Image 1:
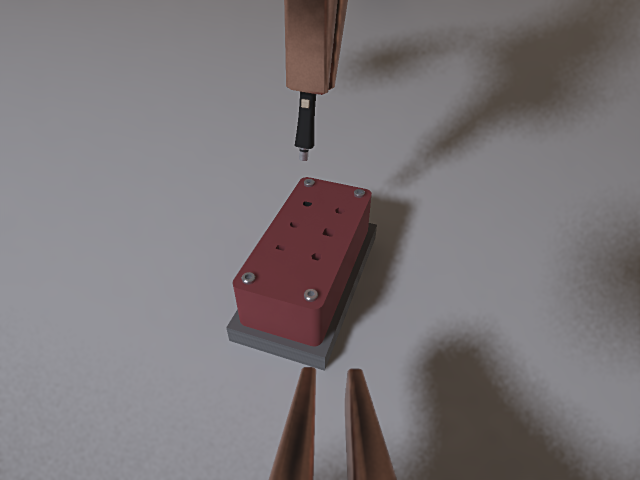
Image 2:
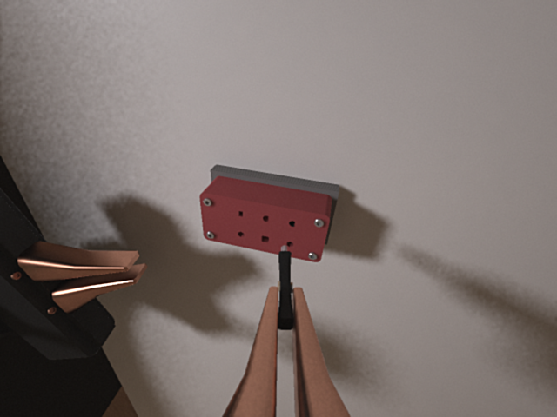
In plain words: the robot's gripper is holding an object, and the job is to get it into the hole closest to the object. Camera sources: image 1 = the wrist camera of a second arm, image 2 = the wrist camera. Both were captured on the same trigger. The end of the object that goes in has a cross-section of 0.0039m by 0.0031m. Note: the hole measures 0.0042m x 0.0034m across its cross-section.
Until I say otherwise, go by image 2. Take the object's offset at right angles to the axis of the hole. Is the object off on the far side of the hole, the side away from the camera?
No

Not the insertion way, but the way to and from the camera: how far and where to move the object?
1 mm farther from the camera

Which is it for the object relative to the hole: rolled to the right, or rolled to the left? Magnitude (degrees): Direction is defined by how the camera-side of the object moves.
Unclear from this view: probably between 23 degrees left and 12 degrees right. I'd look again from closer, or from another side.

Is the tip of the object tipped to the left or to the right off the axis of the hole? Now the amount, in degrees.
12 degrees left

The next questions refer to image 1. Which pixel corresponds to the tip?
(303, 159)

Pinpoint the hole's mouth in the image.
(307, 203)

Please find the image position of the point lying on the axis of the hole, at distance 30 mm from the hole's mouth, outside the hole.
(306, 146)

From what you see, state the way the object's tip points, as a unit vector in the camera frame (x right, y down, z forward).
[-0.09, 0.85, 0.52]

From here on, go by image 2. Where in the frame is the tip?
(284, 248)

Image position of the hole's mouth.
(292, 223)

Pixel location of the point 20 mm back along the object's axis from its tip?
(285, 279)

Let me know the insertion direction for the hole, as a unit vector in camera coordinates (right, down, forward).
[0.22, -0.53, 0.82]

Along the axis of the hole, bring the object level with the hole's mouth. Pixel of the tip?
(292, 221)

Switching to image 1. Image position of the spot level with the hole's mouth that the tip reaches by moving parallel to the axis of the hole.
(304, 203)
